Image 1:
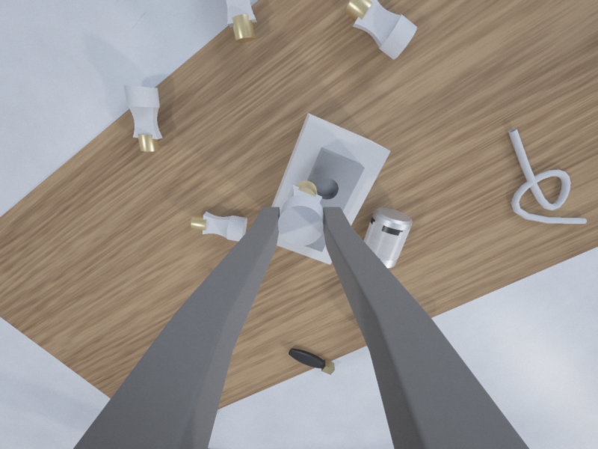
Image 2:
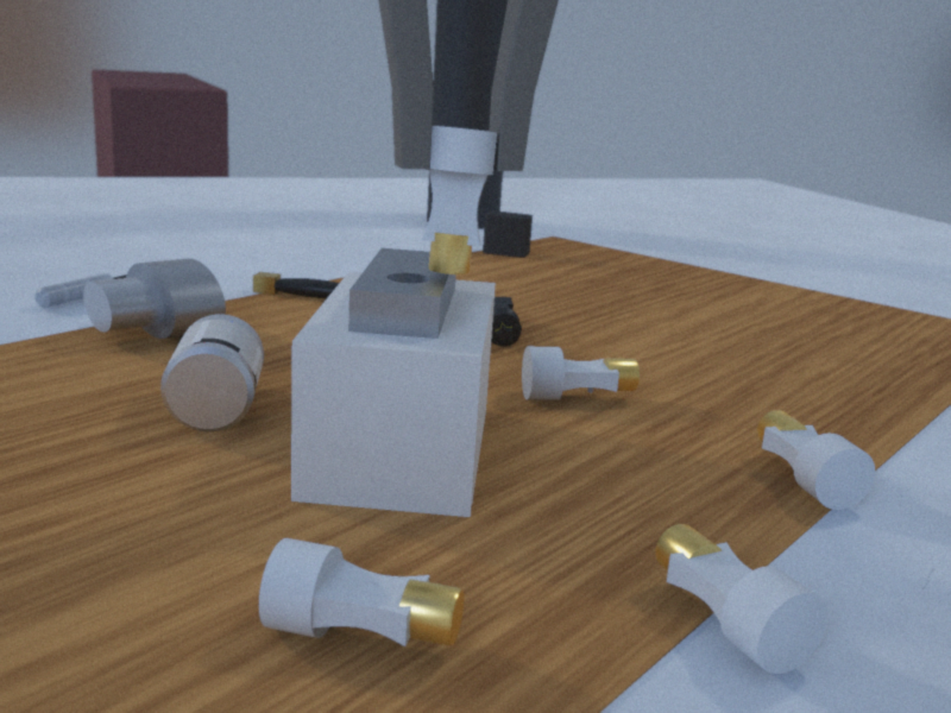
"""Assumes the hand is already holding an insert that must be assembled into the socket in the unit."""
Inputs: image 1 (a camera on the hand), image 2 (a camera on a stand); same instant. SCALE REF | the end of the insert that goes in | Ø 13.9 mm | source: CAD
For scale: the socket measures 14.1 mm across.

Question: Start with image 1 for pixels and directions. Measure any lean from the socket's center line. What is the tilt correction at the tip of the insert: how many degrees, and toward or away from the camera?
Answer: 4° away from the camera
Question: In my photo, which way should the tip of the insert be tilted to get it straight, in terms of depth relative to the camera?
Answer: Away from the camera
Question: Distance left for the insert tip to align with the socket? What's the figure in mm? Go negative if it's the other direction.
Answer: -13.9
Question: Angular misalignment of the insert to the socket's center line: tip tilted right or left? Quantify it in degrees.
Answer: 5° right
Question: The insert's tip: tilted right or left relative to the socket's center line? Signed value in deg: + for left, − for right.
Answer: -5
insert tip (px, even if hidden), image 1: [305, 190]
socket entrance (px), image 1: [327, 189]
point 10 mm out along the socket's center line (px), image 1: [329, 193]
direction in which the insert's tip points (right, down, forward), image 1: [0.09, -0.47, 0.88]
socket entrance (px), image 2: [408, 277]
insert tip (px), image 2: [448, 271]
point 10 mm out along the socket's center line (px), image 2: [409, 248]
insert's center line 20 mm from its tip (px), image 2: [454, 211]
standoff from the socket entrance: 1.9 mm
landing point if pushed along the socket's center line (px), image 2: [448, 277]
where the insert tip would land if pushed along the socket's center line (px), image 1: [305, 189]
